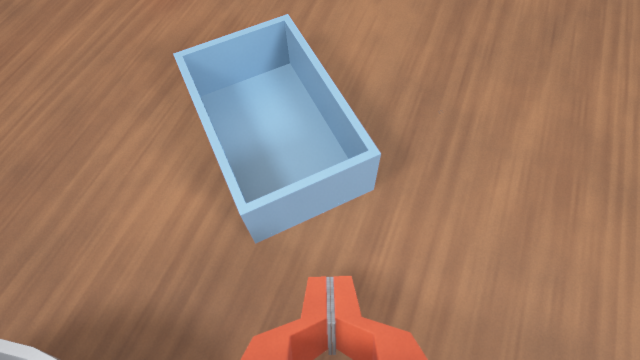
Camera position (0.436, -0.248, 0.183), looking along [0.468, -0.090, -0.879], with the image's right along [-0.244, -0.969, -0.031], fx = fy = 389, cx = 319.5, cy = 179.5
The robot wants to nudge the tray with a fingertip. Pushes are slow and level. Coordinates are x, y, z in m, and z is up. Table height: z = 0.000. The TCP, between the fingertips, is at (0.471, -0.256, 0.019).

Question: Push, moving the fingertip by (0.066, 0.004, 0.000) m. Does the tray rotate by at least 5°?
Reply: No.
